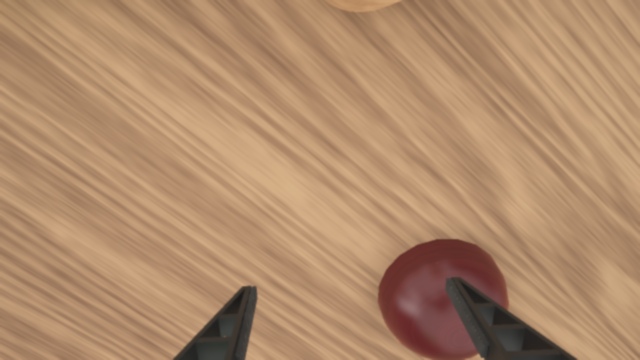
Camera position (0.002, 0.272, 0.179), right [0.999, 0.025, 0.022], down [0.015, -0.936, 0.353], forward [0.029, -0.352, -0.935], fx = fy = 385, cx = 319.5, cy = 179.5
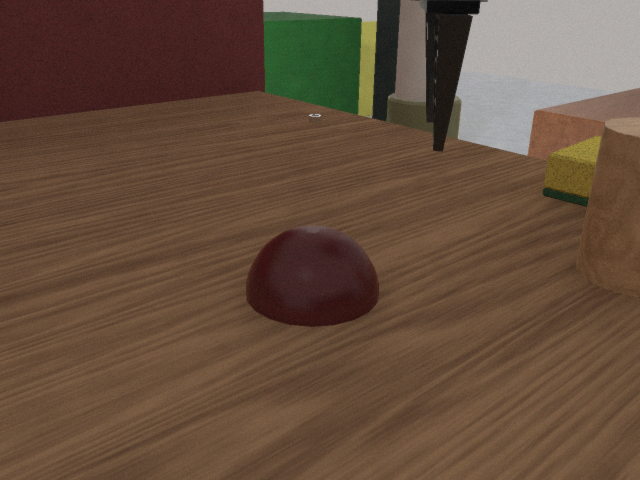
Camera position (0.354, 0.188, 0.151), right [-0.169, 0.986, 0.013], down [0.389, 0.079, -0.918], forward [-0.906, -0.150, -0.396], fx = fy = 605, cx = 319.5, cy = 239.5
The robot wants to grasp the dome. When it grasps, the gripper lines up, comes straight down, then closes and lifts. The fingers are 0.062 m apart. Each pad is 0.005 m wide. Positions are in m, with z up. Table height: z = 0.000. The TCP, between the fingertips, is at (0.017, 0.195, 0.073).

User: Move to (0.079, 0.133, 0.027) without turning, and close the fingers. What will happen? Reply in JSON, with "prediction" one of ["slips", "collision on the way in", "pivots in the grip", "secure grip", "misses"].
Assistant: {"prediction": "slips"}
